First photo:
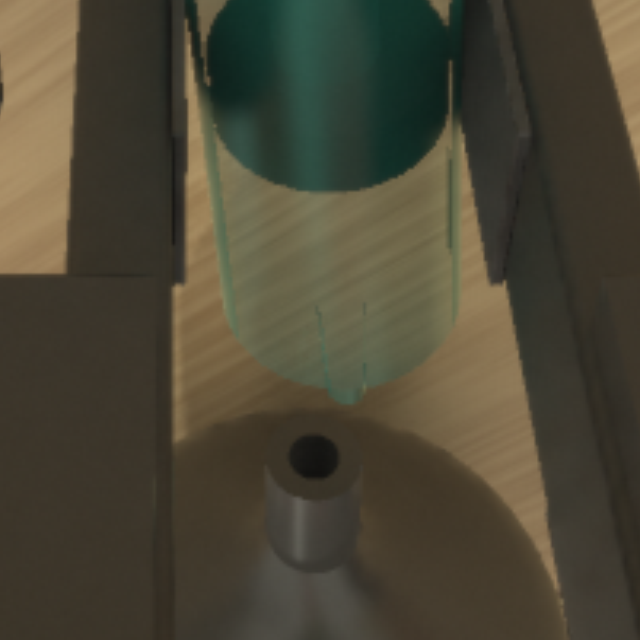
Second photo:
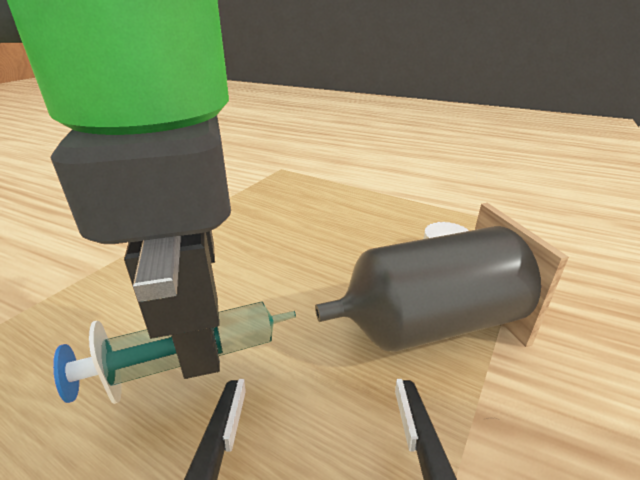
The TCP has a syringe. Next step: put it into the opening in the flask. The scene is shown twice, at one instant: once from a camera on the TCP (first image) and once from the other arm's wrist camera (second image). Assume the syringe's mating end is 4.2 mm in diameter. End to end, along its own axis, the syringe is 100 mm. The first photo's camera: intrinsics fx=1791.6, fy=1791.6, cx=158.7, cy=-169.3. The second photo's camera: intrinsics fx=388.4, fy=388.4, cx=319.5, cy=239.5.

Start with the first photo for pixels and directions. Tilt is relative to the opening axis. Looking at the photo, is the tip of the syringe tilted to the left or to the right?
To the right.
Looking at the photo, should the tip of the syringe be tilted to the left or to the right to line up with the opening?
To the left.
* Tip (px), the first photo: (346, 388)
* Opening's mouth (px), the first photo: (314, 456)
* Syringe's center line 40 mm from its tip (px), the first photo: (327, 73)
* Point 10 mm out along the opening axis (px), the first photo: (315, 393)
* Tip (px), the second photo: (295, 313)
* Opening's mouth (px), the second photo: (317, 313)
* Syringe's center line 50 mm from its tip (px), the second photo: (190, 341)
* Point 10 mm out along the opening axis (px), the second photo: (297, 317)
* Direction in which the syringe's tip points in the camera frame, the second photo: [0.94, -0.19, 0.30]
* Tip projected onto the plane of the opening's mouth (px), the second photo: (315, 309)
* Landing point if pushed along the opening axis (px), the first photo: (344, 457)
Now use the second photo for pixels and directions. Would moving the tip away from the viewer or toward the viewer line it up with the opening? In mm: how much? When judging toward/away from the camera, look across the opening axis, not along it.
Toward, 2 mm
